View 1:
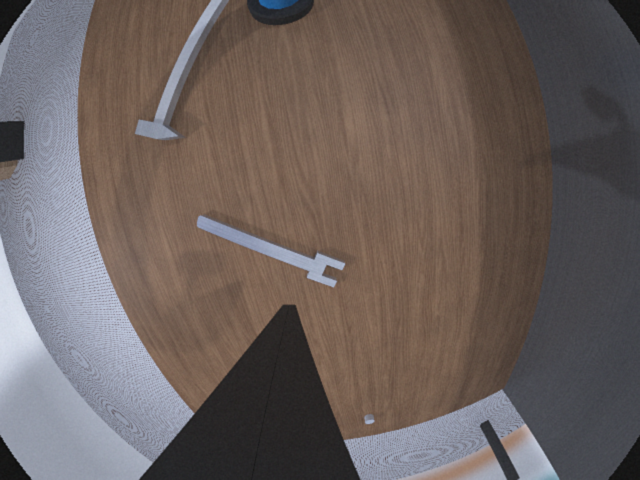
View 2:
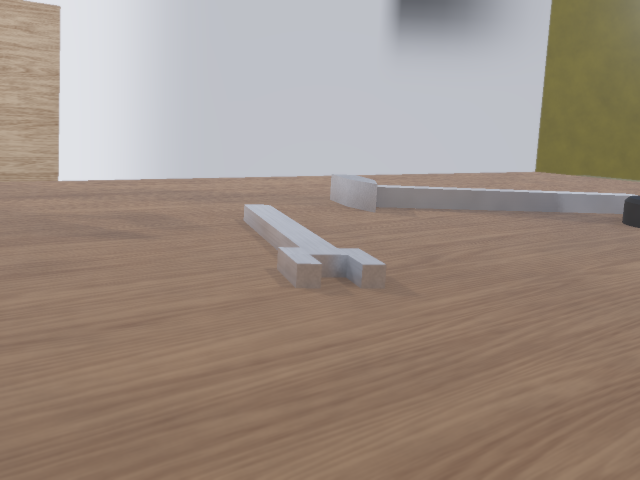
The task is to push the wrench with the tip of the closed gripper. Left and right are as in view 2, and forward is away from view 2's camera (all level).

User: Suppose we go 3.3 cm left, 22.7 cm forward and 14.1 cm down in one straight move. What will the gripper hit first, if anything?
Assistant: Nothing
